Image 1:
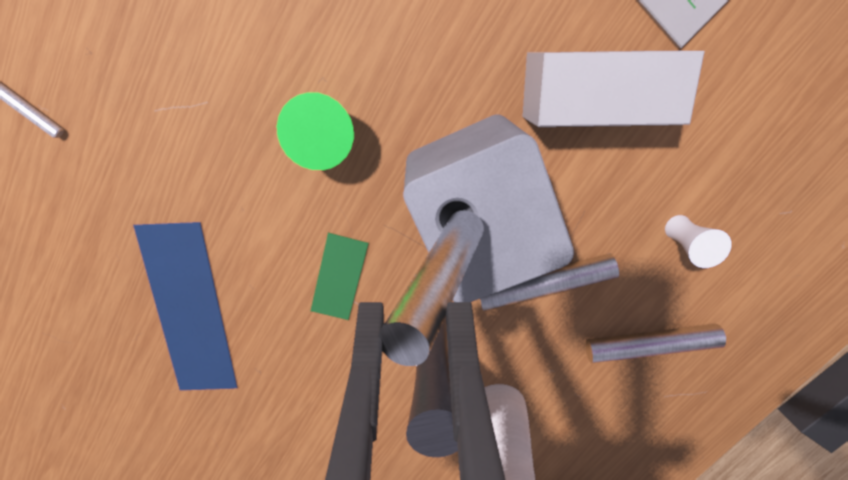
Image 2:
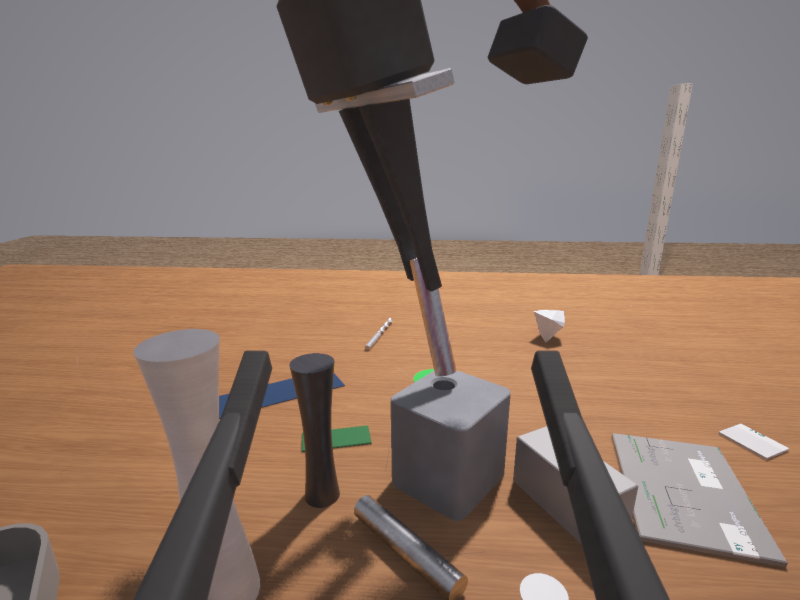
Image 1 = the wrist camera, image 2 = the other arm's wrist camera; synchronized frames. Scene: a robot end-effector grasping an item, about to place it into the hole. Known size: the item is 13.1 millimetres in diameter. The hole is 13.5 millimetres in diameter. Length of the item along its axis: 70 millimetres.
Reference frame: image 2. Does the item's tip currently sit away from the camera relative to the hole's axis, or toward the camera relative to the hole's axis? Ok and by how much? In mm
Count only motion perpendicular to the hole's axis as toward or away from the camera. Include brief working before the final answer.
Image 2: leading end at (445, 372), hole at (444, 383)
Image 1: leading end at (465, 227), hole at (456, 218)
Let g be the gap along the axis, d the offset away from image 2's camera, and s the offset to the right in image 2
s ≈ 0.9 mm
In image 2 it looks 6.3 mm out along the axis: 0.88 g + 0.48 d = 6.3
In image 1 it looks 3.9 mm out along the axis: 0.33 g - 0.69 d - 0.64 s = 3.9
Solving: g = 8.5 mm, d = -2.4 mm
So: 2.4 mm toward
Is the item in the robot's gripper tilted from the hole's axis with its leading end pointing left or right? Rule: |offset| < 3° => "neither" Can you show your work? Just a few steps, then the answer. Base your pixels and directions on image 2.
Leading end at (445, 372)
30 mm back along its center line: (435, 324)
If it were straight, that would be at (447, 326)
The difference has a component of 12.1 px left
At about 1.71 px/mm, that's 12.1 / 1.71 = 7.1 mm
Its rear end leans asin(7.1 / 30) = 14° that way, so its leading end points right
So: Right
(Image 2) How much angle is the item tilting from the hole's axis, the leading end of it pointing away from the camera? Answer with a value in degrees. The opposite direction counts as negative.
-12
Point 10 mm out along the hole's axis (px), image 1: (459, 227)
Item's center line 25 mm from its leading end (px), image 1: (448, 258)
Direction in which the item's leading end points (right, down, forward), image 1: [0.30, -0.45, 0.84]
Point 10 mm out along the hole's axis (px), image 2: (444, 368)
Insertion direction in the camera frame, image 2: [0.01, 0.94, 0.33]
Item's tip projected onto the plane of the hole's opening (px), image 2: (445, 385)
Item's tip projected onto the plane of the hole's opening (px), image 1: (463, 219)
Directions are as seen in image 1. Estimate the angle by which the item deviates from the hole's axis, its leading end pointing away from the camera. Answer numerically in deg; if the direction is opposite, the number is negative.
0
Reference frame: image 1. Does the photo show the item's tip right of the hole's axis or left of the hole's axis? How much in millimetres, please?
2.3 mm right
